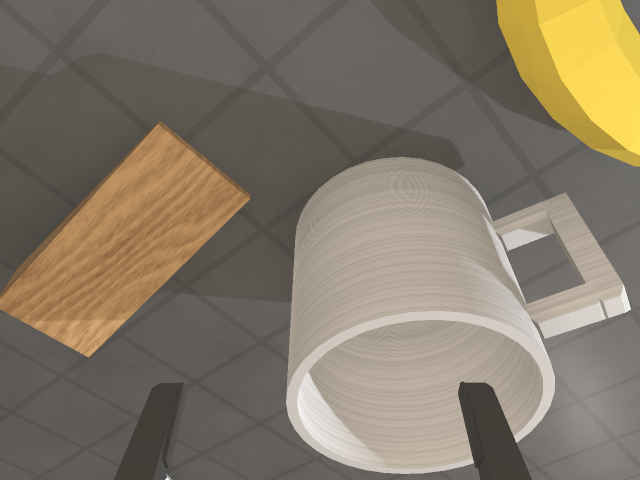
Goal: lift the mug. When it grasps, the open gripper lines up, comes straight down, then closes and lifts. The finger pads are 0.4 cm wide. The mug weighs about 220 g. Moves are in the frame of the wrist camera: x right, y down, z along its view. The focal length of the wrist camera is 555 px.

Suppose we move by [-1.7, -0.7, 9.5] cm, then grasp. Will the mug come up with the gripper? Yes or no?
Yes

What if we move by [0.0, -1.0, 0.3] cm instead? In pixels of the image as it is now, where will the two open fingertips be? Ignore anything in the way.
[189, 339] and [455, 339]

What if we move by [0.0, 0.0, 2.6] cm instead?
[209, 361] and [434, 360]

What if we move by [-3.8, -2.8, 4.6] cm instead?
[93, 250] and [289, 249]

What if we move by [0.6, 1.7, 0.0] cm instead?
[214, 467] and [487, 466]

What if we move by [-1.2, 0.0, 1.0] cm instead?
[144, 376] and [396, 375]
